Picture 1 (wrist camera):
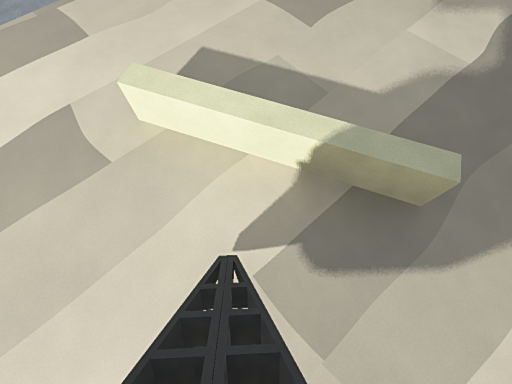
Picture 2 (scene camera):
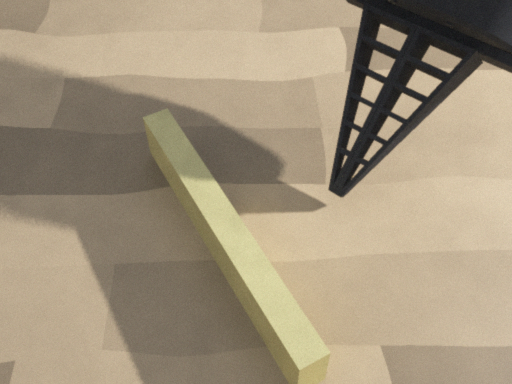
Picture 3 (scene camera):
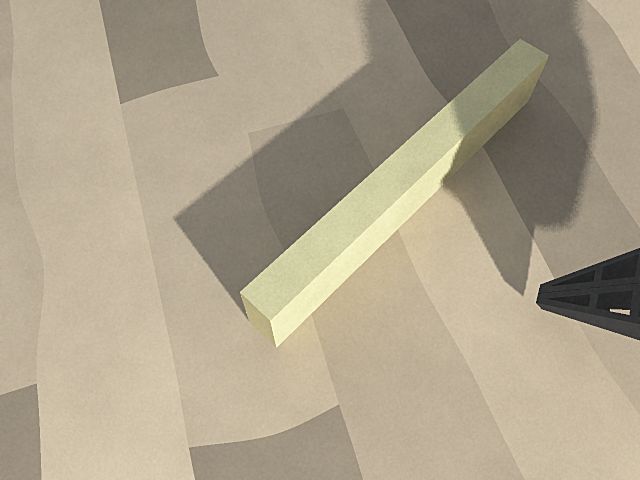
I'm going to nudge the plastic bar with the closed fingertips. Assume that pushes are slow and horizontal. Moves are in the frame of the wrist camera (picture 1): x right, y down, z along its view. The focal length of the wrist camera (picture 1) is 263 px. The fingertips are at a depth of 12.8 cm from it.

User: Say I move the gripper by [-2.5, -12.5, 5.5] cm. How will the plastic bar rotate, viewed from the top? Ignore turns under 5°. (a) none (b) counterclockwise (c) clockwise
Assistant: c

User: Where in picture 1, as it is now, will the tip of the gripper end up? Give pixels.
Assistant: [201, 60]

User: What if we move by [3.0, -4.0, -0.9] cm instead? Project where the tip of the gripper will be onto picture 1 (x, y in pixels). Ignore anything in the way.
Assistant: [293, 176]
